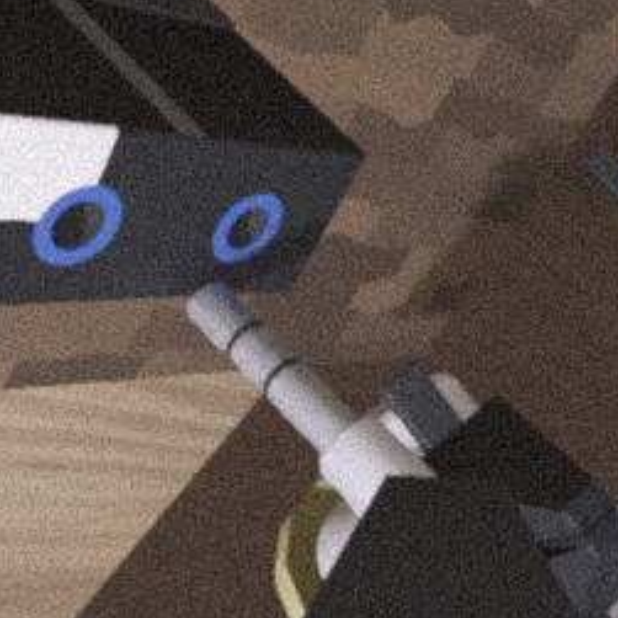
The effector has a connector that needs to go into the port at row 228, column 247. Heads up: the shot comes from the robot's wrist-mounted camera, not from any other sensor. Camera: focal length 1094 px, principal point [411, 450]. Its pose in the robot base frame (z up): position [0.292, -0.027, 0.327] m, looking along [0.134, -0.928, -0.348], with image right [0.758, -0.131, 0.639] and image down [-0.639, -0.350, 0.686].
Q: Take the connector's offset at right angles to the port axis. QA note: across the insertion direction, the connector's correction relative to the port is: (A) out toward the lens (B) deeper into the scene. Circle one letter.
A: A
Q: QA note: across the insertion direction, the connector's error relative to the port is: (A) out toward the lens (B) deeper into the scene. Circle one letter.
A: B
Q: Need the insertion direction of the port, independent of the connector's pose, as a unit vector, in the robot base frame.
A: [0.00, 0.00, -1.00]
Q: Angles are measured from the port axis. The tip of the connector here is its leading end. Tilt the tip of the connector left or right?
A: Right
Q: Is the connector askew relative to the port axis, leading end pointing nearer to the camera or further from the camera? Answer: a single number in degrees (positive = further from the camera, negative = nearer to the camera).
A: -1
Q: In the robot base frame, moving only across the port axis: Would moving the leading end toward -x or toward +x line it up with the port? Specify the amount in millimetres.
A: +x, 10 mm
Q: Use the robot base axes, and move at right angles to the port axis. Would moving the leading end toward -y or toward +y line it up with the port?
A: +y
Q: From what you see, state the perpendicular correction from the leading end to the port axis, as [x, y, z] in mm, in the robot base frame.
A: [10.0, 3.8, 0.0]
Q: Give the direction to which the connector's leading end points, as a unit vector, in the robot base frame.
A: [-0.04, 0.02, -1.00]
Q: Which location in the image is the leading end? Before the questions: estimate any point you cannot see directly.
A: [202, 296]
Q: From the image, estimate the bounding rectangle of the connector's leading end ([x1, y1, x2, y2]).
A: [189, 283, 216, 309]
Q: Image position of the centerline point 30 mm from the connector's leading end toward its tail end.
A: [350, 446]
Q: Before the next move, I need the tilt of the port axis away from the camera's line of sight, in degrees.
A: 56°
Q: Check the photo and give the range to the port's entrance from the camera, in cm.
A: 14.8 cm
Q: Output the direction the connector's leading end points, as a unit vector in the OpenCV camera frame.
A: [-0.67, -0.67, 0.32]
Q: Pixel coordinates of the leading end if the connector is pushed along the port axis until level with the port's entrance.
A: [196, 289]
